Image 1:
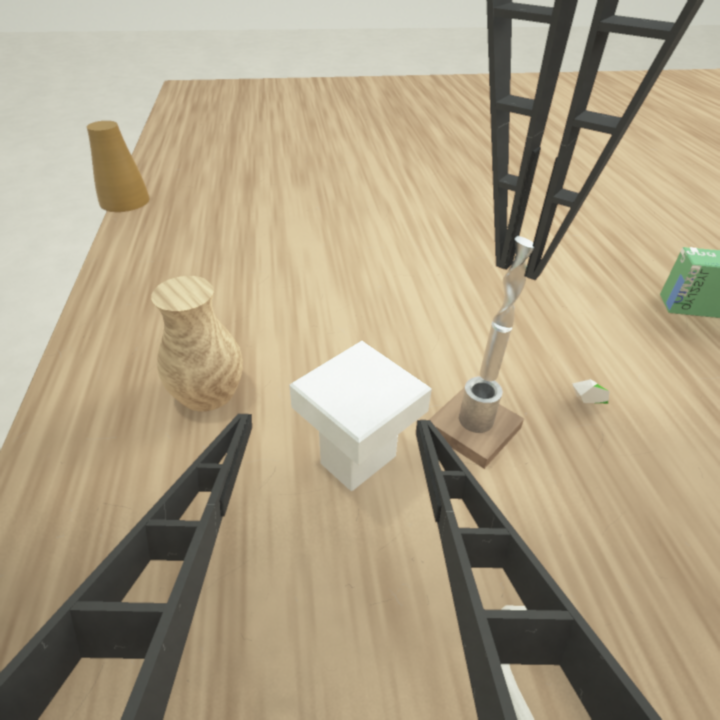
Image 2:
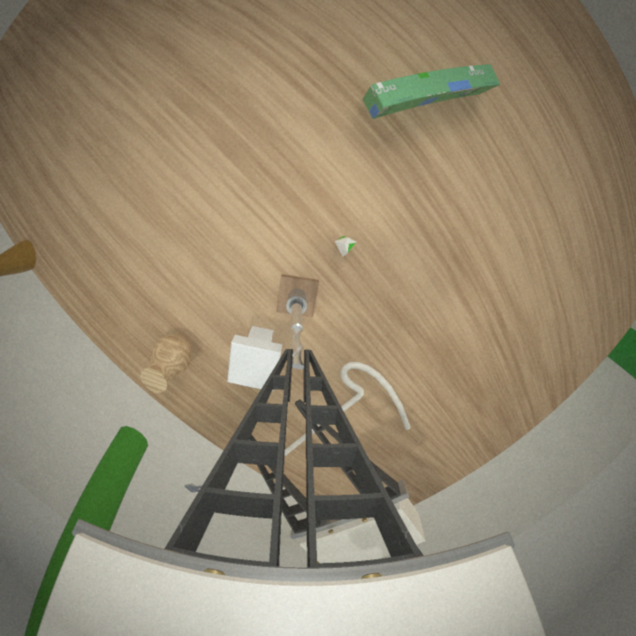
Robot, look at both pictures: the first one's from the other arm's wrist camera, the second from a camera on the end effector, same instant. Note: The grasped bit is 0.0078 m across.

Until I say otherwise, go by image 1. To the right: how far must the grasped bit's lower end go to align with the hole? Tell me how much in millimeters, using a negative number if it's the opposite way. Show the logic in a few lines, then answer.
Leading end at (488, 375), hole at (483, 389)
Gap along the axis ≈ 7.1 mm
Pushed straight in, it lands at (485, 387)
Its miss has a component of 1.2 px to the right
Scale that way ≈ 2.39 px/mm
Offset = 1.2 / 2.39 = 0.5 mm
Final answer: -0.5

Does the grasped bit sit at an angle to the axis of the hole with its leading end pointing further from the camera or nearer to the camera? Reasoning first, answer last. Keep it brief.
Leading end at (488, 375)
50 mm back along its center line: (513, 284)
If it were straight, that would be at (513, 274)
The difference has a component of 8.4 px nearer to the camera
At about 1.51 px/mm, that's 8.4 / 1.51 = 5.6 mm
Its tail end leans asin(5.6 / 50) = 6° that way, so its leading end points further from the camera
Final answer: Further

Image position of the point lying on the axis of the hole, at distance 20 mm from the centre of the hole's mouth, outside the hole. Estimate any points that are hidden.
(492, 354)

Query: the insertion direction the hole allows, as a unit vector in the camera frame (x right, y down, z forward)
[-0.02, 0.74, 0.67]

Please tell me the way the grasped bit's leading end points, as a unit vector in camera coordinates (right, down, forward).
[0.01, 0.66, 0.75]

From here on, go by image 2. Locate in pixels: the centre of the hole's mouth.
(296, 306)

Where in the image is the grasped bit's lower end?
(296, 307)

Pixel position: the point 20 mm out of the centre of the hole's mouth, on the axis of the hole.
(295, 316)

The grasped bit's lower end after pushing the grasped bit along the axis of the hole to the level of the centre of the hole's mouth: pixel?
(296, 304)

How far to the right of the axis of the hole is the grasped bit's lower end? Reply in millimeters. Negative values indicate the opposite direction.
0.0
